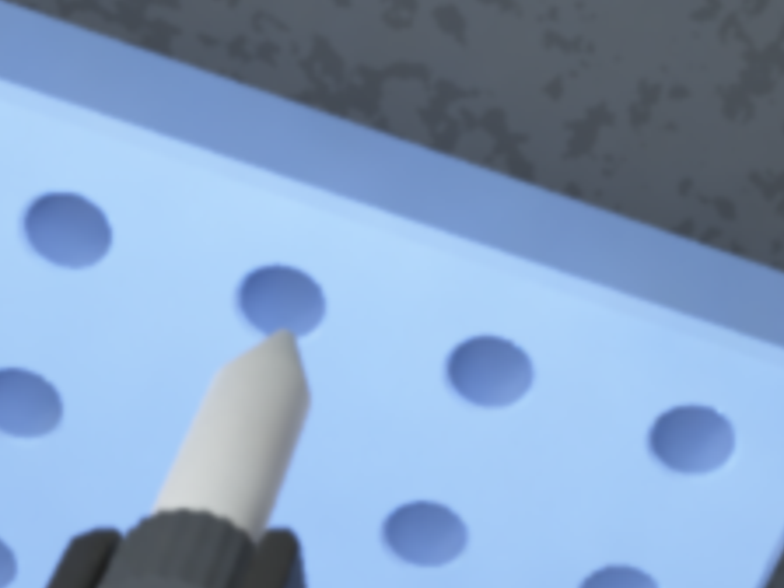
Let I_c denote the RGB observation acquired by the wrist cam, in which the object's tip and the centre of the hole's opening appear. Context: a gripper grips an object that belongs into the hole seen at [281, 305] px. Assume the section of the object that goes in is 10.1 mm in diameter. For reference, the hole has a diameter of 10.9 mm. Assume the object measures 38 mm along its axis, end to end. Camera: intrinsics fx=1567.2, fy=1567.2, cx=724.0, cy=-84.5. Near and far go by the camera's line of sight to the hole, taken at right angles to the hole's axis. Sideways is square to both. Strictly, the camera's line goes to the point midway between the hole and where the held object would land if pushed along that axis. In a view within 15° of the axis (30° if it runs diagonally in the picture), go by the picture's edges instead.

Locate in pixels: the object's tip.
x=284, y=339
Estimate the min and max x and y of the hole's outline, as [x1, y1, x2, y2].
[238, 267, 324, 342]
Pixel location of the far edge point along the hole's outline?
x=264, y=338
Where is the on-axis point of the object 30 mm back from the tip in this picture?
x=194, y=556
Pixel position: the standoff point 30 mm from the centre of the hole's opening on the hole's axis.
x=198, y=466
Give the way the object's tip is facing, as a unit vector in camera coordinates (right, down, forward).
[0.00, -0.38, 0.92]
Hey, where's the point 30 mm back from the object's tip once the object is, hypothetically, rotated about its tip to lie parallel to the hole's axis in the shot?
x=184, y=544
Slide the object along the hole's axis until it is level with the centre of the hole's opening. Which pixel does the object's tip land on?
x=351, y=203
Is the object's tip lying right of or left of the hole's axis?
Right
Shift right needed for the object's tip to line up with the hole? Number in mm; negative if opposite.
-2
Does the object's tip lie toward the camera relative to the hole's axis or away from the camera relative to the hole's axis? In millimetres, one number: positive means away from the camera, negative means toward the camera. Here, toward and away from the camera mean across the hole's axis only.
-18
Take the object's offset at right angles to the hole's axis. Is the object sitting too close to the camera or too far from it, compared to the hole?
Too close
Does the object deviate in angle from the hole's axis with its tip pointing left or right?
Left
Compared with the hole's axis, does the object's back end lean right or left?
Right
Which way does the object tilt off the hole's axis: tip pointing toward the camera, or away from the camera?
Toward
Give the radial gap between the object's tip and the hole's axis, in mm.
18 mm
